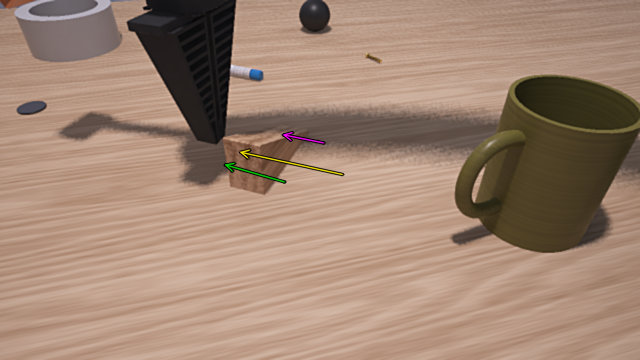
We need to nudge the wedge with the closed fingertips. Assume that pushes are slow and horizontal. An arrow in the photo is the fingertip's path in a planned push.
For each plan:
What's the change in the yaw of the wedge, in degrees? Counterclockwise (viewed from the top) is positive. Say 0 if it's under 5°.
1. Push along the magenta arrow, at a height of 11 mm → 25
